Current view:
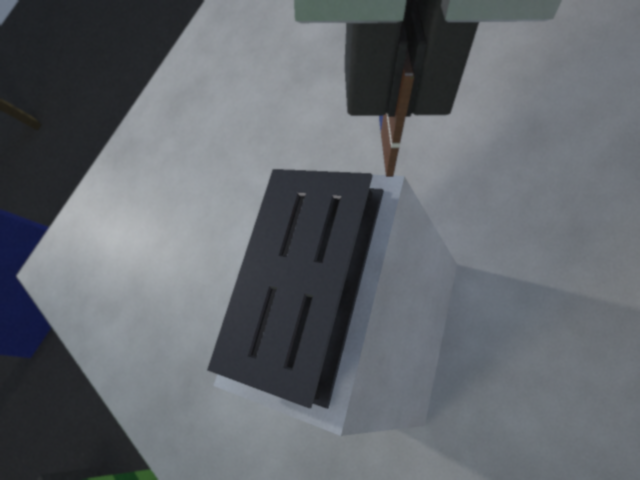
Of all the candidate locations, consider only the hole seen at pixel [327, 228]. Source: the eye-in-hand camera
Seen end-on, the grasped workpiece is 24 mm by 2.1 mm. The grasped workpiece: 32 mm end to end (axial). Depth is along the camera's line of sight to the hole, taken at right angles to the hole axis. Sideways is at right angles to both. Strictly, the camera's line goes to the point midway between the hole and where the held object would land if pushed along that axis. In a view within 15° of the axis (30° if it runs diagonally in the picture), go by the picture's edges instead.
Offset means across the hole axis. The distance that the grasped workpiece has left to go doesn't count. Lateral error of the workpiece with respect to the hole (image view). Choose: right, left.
Right
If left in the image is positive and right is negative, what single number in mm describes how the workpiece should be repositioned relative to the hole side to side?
+31.0 mm
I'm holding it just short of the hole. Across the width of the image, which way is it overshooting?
To the right.
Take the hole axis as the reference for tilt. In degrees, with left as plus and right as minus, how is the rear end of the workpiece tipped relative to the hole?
-28°
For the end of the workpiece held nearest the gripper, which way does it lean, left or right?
right
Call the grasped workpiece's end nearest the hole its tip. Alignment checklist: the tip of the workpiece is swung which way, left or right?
left
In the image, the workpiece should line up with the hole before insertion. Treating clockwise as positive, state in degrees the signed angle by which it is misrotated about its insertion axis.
-20°
